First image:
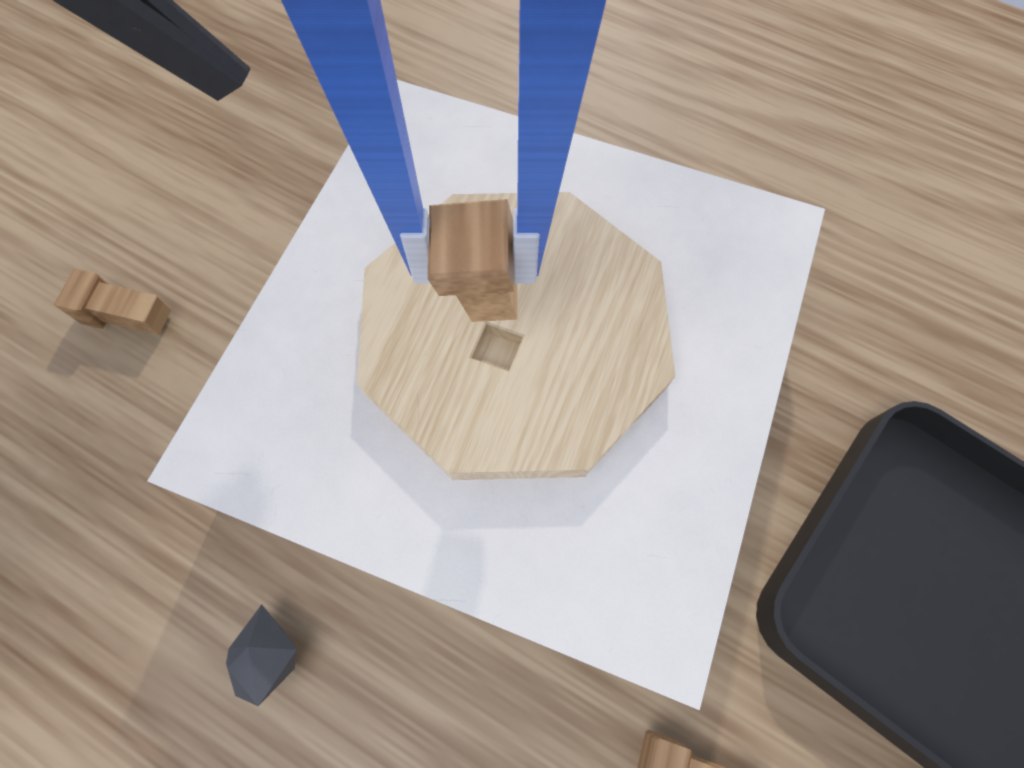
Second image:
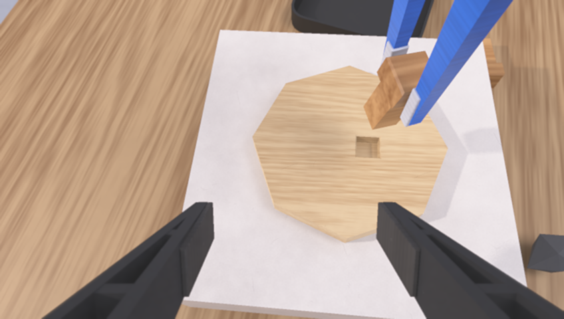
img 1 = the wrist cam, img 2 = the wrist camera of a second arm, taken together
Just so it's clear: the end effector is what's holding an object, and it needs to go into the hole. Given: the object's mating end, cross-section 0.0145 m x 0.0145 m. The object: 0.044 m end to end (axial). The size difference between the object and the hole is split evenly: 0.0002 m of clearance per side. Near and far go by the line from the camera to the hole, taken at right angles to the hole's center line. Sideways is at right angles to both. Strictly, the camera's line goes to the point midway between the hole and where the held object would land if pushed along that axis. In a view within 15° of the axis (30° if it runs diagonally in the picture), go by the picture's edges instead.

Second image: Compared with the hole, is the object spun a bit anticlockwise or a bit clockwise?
anticlockwise

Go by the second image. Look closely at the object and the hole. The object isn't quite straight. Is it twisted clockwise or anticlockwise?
anticlockwise

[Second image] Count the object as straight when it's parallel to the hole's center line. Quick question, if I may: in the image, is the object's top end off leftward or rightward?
It is off 11° rightward.

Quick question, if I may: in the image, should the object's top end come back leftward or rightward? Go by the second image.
It should come back 11° leftward.

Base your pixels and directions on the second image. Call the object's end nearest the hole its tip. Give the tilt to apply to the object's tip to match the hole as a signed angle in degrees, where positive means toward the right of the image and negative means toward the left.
+11°
